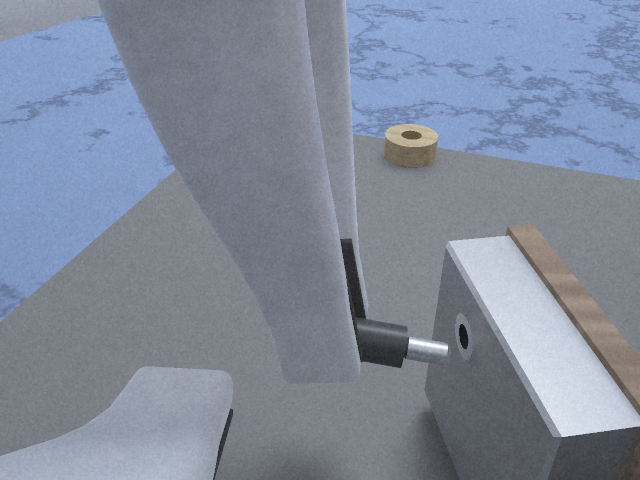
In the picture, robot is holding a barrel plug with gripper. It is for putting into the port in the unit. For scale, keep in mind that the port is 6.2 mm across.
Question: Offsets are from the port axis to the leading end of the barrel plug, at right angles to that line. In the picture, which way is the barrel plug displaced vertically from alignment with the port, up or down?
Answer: Down

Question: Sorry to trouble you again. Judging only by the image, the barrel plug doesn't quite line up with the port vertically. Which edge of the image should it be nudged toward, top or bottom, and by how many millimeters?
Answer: Top, 3.9 mm

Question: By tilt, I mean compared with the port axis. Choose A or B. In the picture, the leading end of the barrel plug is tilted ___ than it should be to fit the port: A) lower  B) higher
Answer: A

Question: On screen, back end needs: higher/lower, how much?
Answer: Lower, 16°

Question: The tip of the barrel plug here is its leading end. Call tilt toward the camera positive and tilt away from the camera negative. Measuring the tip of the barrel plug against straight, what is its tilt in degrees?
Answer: +9°

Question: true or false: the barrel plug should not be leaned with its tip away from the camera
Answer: false

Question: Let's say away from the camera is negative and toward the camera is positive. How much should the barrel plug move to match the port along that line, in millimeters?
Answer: +2.3 mm

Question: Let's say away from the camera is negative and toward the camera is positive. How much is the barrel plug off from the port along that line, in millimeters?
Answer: -2.3 mm
